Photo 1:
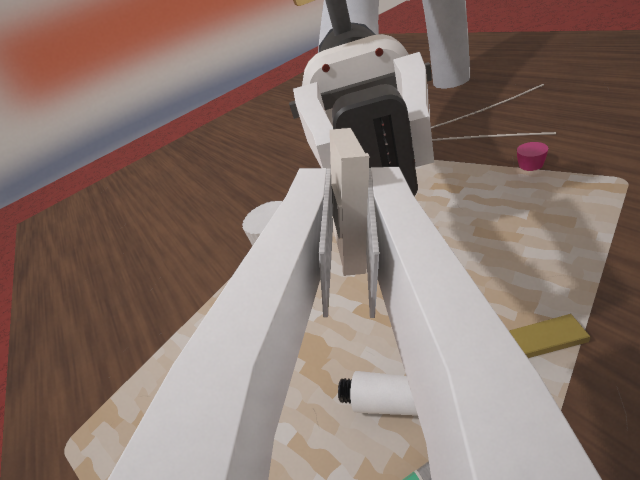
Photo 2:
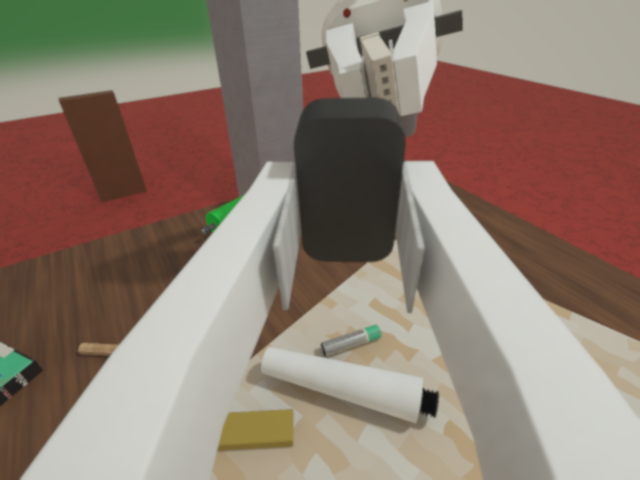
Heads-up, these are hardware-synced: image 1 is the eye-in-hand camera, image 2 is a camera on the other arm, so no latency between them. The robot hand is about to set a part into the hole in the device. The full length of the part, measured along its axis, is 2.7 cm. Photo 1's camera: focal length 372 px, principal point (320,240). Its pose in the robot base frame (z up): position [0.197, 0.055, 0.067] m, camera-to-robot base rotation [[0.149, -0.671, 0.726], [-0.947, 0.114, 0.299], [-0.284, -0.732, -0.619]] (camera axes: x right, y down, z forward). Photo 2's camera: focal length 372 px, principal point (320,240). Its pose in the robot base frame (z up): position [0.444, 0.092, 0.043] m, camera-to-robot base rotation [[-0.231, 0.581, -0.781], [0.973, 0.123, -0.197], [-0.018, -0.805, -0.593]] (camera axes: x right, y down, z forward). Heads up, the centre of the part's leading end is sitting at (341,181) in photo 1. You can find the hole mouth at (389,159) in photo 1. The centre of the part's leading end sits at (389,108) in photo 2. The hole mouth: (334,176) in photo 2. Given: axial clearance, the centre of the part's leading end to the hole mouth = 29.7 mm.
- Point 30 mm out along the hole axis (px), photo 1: (401,196)
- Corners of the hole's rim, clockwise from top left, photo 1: (372,119), (390,114), (404,195), (388,198)
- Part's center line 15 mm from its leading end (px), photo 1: (348,202)
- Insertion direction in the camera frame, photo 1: [0.01, -0.60, 0.80]
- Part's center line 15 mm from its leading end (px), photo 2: (382,93)
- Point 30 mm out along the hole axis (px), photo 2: (337,137)
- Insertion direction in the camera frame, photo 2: [-0.07, 0.64, -0.77]
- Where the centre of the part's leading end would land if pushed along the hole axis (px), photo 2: (396,144)
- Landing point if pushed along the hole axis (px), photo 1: (338,147)

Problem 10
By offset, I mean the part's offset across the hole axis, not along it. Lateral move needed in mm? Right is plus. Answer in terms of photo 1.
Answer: 19 mm

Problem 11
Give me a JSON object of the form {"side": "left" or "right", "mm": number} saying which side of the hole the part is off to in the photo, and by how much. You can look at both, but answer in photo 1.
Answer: {"side": "left", "mm": 19}

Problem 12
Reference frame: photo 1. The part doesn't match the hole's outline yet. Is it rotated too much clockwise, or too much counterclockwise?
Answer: It's rotated too much clockwise.

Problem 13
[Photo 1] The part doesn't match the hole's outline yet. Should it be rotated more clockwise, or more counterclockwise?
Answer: It should be rotated more counterclockwise.

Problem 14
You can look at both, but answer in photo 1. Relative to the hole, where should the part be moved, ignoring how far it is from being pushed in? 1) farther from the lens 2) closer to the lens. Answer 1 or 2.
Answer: 1

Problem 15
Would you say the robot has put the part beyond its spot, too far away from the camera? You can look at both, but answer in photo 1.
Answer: No

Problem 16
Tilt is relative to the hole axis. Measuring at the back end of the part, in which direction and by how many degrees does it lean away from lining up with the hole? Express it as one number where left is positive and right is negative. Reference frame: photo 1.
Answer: -7°
